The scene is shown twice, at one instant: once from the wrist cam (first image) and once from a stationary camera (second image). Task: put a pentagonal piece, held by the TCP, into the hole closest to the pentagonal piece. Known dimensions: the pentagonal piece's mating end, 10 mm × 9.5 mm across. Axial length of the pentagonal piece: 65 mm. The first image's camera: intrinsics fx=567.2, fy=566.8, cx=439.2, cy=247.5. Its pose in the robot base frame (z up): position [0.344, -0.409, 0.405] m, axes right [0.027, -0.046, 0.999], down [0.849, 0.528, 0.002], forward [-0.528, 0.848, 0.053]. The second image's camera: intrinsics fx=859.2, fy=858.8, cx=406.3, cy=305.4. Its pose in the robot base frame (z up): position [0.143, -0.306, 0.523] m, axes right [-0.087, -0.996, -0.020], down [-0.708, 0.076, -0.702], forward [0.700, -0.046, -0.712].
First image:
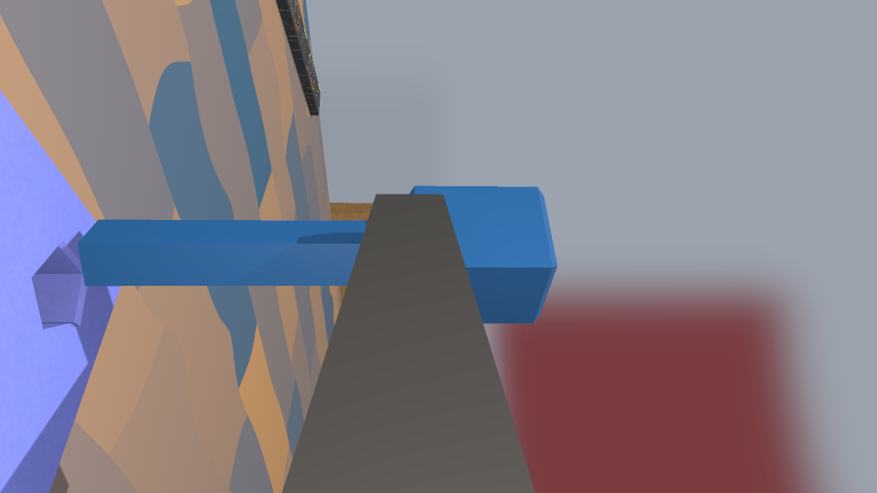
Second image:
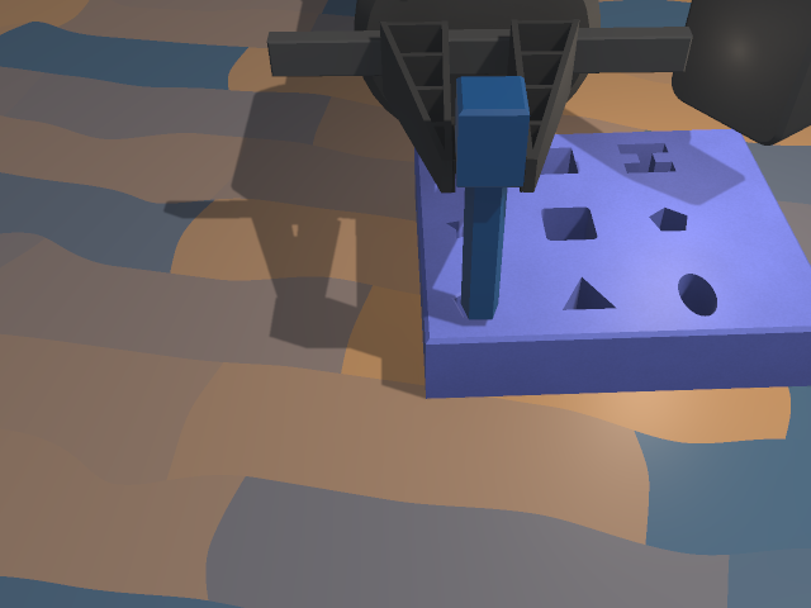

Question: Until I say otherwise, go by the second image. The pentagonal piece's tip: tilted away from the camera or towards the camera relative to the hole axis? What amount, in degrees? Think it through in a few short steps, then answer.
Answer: Tip at (479, 308)
50 mm back along its center line: (488, 151)
If it were straight, that would be at (488, 151)
The difference has a component of 0.0 px towards the camera
At about 2.62 px/mm, that's 0.0 / 2.62 = 0.0 mm
Its back end leans asin(0.0 / 50) = 0° that way
Answer: 0°

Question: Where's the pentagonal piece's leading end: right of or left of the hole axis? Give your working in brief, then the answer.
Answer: Tip at (479, 308), hole at (476, 301)
Gap along the axis ≈ 3.1 mm
Pushed straight in, it lands at (479, 316)
Its miss has a component of 4.0 px right
Scale that way ≈ 3.71 px/mm
Offset = 4.0 / 3.71 = 1.1 mm
Answer: right

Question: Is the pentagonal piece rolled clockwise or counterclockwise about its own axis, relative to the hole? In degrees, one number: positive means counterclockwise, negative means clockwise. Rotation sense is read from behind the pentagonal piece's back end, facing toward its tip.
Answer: -2

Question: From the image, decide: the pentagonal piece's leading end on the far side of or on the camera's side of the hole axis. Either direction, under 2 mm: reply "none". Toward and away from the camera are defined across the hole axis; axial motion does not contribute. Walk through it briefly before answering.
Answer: The second image: tip at (479, 308), hole at (476, 301)
The first image: tip at (97, 255), hole at (63, 290)
Let g be the gap along the axis, d the offset away from the second image's camera, and s the offset to the right in the second image
s ≈ 1.1 mm
In the second image it looks -1.6 mm out along the axis: 0.71 g + 0.71 d = -1.6
In the first image it looks 4.0 mm out along the axis: 0.86 g - 0.31 d - 0.4 s = 4.0
Solving: g = 3.2 mm, d = -5.5 mm
Answer: camera's side
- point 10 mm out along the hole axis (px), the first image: (136, 289)
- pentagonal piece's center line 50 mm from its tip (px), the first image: (441, 256)
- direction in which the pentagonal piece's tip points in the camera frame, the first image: [-1.00, 0.00, -0.05]
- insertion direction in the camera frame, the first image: [-1.00, 0.00, -0.05]
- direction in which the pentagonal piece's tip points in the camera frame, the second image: [0.02, 0.70, 0.71]
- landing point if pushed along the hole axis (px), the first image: (75, 255)
